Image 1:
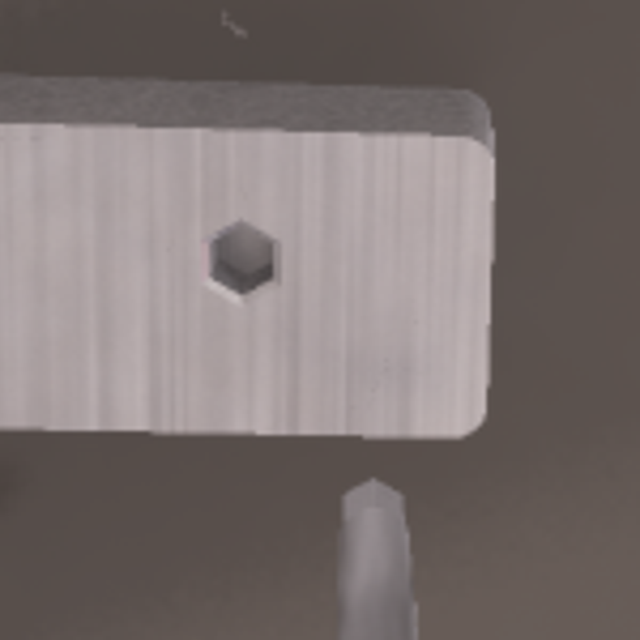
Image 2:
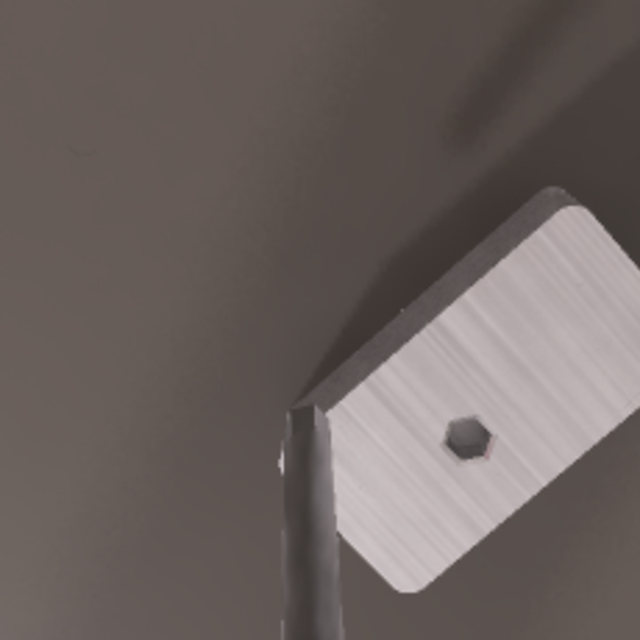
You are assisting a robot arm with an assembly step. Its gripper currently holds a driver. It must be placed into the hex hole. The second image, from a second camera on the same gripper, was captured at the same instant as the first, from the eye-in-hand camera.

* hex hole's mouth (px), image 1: (240, 263)
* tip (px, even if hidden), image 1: (372, 509)
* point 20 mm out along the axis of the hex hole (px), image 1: (220, 325)
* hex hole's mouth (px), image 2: (469, 441)
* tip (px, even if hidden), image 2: (307, 423)
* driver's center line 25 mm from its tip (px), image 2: (309, 498)
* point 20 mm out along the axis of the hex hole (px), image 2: (480, 483)
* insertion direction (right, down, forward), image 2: [-0.05, -0.26, 0.96]
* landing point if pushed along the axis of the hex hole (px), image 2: (309, 401)
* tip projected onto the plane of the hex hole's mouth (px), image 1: (376, 464)
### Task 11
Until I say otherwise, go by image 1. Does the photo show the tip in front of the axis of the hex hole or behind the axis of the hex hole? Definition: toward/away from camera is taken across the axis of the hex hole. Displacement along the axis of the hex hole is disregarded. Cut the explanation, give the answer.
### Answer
behind
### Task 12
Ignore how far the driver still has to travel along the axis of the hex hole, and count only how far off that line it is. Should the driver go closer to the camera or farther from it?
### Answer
Closer
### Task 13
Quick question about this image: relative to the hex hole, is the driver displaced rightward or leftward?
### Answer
It's displaced rightward.
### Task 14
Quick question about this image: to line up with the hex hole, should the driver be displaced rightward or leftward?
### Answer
It should be displaced leftward.
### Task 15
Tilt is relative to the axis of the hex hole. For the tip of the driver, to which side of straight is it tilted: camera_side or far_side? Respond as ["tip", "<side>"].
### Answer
["tip", "far_side"]
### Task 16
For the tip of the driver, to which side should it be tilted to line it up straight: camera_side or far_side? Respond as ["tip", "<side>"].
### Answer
["tip", "camera_side"]
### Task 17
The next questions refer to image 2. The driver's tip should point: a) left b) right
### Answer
b
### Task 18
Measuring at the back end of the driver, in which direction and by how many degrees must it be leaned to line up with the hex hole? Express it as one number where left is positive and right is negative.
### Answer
+2°
